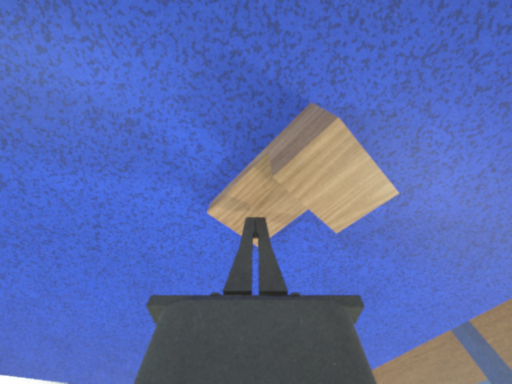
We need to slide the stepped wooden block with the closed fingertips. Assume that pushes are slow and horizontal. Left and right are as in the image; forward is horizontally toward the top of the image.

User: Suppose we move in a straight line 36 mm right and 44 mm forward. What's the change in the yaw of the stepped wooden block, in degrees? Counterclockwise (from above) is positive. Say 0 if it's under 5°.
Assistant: 0
